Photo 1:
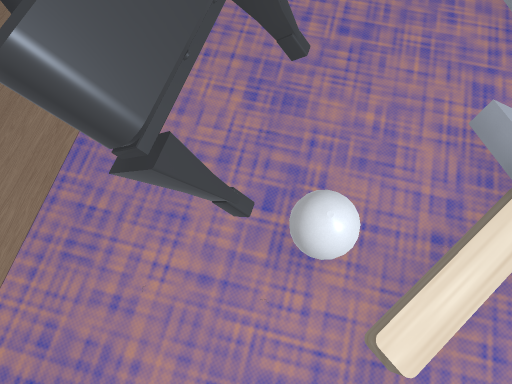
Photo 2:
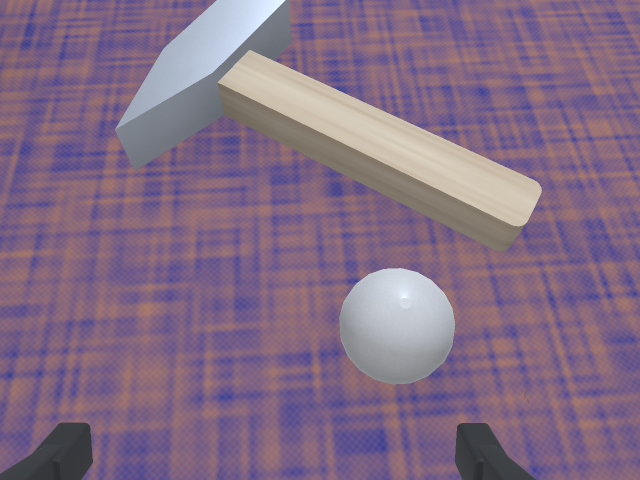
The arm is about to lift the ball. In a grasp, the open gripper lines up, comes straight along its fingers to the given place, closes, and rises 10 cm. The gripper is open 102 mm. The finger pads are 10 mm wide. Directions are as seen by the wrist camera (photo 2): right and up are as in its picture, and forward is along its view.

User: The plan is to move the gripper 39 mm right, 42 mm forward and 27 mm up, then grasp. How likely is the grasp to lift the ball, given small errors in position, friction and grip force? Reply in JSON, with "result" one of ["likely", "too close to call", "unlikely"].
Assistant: {"result": "likely"}

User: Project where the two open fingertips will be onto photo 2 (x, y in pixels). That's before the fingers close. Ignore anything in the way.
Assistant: (251, 322) and (533, 323)

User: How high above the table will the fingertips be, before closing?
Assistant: 25 mm
